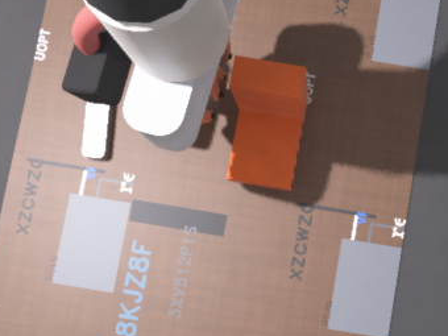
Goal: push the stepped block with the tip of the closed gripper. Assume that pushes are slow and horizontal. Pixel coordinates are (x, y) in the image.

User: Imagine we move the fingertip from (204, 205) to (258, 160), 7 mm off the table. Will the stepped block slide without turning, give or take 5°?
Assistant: No.
